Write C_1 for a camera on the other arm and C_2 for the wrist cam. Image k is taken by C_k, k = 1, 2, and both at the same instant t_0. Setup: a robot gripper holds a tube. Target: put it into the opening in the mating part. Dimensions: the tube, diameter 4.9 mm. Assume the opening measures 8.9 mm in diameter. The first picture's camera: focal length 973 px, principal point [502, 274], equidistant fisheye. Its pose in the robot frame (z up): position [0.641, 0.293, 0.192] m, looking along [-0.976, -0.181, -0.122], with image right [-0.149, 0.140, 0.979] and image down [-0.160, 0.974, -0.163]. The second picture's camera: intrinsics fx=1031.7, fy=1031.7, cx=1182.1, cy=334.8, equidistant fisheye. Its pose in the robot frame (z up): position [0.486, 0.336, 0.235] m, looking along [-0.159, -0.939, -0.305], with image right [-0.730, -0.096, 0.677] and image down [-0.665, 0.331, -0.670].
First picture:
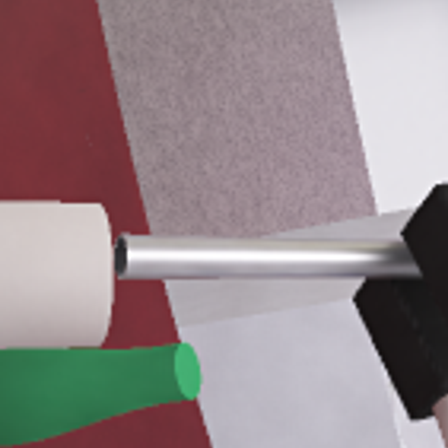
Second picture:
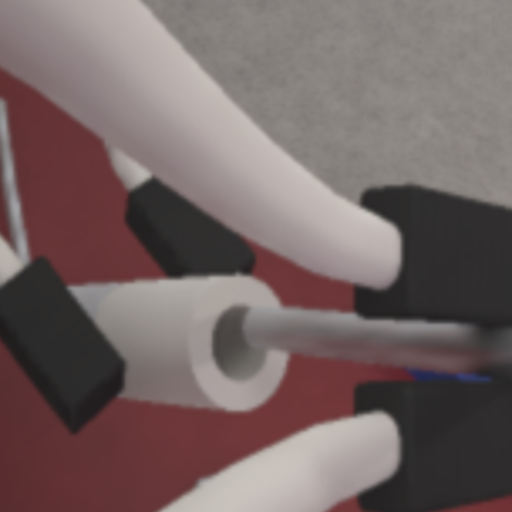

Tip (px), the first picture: [120, 256]
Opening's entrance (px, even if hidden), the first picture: [95, 274]
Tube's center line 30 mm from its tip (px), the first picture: [349, 258]
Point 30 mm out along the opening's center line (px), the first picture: [334, 274]
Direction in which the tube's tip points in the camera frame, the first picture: [-0.75, 0.00, -0.66]
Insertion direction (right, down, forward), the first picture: [-0.79, 0.00, -0.61]
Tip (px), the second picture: [258, 326]
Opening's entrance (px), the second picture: [240, 343]
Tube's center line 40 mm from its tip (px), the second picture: [487, 351]
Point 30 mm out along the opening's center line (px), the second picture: [387, 346]
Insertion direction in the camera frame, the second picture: [-0.99, -0.01, 0.10]
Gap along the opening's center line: 3 mm
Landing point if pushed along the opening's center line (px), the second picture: [248, 326]
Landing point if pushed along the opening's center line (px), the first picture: [97, 256]
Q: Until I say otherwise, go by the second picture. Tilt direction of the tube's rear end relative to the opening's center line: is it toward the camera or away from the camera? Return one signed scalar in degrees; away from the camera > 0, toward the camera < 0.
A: 2
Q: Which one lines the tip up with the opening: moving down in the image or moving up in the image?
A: Down
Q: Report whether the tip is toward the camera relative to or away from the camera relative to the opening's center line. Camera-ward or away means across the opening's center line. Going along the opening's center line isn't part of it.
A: Away
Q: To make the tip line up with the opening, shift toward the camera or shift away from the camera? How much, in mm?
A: Toward, 1 mm
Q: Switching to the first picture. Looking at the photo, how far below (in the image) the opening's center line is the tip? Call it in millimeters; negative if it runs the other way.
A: -2
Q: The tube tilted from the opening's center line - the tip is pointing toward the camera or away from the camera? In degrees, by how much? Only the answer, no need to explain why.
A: Toward, 4°
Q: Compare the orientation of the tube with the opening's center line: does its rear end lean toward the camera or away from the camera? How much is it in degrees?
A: Away, 4°
